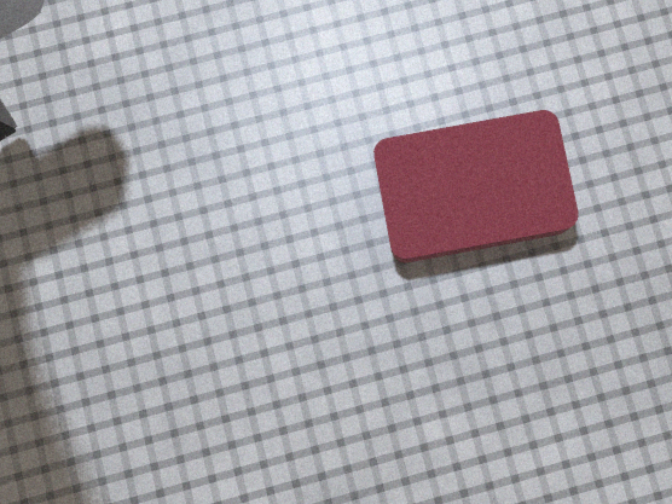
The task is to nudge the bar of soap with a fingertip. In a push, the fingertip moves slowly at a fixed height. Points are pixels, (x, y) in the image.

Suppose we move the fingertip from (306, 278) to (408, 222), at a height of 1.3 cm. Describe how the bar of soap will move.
It slides along with almost no turn.
